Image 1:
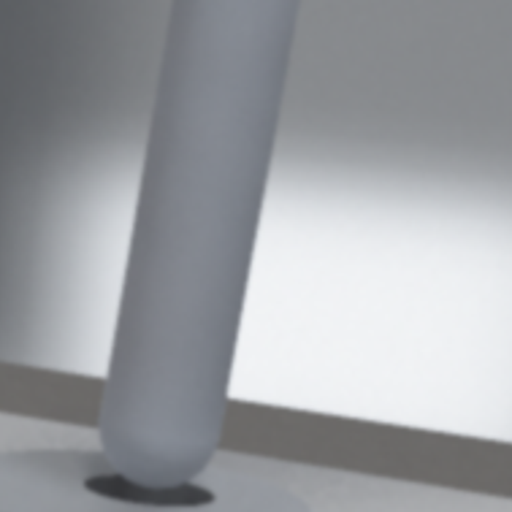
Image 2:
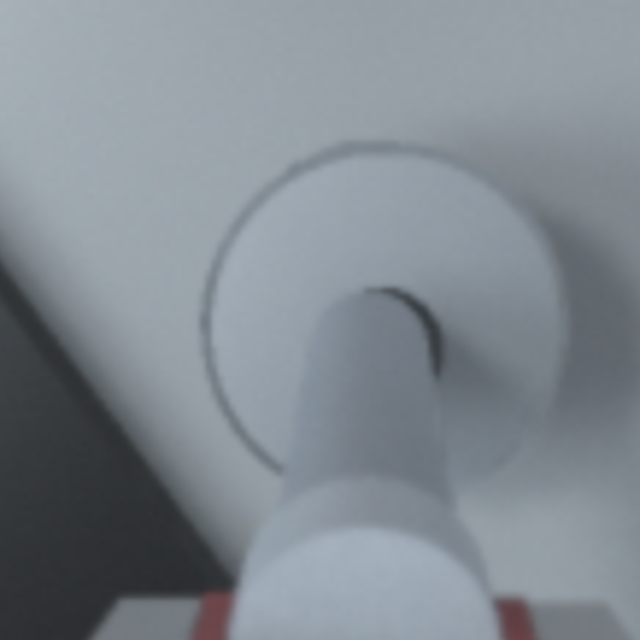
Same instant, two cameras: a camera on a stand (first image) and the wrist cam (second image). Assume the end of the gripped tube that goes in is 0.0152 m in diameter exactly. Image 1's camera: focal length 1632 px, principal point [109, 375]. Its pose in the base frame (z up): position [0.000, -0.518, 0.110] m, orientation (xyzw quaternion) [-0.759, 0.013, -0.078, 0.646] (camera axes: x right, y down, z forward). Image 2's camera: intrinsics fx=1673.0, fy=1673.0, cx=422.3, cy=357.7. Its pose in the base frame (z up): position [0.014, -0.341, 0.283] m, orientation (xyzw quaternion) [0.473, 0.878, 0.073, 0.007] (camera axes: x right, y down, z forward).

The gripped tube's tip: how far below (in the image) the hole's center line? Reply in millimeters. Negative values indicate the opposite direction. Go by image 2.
-1.7
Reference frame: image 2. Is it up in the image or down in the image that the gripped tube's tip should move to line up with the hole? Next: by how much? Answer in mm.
down, 1.7 mm
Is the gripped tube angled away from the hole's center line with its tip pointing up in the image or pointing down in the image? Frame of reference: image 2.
up
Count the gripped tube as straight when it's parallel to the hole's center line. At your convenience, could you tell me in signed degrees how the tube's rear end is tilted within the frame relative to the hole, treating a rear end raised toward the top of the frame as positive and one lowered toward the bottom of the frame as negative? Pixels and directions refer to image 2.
-4.0°
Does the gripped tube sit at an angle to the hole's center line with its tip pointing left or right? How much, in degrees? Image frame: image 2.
right, 1.5 degrees
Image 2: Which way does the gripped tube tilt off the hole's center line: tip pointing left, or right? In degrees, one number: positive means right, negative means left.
1.5
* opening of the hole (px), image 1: [149, 490]
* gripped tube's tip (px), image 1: [149, 485]
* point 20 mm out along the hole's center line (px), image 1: [166, 334]
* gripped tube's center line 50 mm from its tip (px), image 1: [220, 85]
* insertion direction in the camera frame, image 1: [-0.10, 0.98, 0.15]
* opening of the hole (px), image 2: [380, 350]
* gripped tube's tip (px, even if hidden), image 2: [368, 338]
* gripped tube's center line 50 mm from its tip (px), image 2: [367, 432]
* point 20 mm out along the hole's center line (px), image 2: [386, 372]
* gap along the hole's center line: 1.1 mm
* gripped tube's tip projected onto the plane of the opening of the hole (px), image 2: [368, 337]
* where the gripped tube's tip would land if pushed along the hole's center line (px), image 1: [148, 494]
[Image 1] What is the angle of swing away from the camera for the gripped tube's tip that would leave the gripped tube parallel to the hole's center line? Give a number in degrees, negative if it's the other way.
1.6
